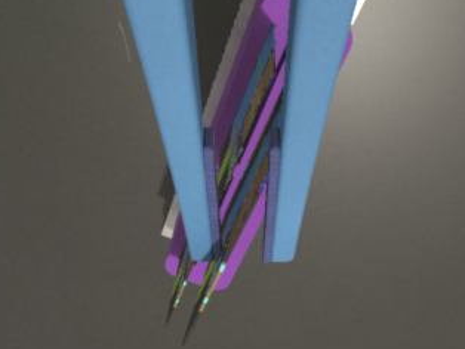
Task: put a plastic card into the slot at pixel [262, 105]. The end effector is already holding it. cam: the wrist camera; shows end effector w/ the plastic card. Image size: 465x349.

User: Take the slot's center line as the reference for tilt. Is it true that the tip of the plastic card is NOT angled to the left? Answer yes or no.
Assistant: yes

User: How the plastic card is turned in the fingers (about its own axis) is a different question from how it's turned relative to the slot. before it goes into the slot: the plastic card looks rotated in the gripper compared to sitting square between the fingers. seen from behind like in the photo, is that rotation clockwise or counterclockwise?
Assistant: clockwise

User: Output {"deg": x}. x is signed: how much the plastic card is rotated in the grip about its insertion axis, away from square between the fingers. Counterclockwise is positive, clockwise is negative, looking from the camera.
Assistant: {"deg": -24}

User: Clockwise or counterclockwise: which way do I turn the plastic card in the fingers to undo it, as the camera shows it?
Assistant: counterclockwise

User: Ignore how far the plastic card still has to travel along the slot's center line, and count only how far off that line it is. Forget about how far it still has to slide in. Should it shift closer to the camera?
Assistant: Yes

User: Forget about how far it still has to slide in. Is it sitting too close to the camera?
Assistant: No

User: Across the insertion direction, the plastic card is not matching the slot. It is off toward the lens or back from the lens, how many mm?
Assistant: Back from the lens, 7 mm.

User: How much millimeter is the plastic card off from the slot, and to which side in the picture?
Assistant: 3 mm to the left

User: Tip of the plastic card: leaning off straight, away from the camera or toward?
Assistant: Away
